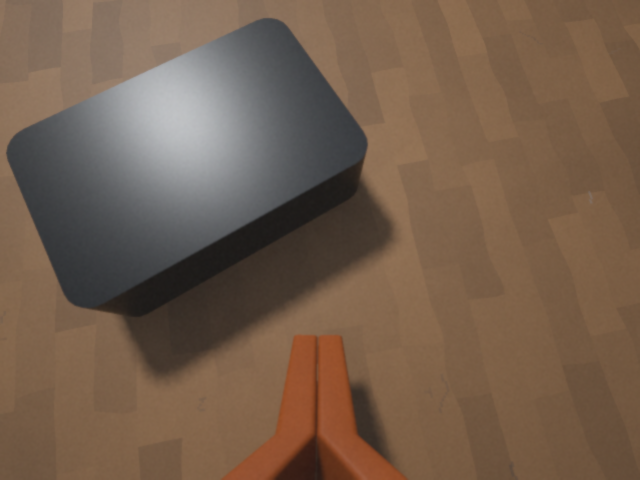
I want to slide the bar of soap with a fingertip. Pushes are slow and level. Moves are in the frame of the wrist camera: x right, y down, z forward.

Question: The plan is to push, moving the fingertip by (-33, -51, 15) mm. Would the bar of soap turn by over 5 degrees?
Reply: No.

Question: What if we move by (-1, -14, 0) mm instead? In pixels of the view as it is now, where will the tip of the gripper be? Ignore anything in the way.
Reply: (314, 313)
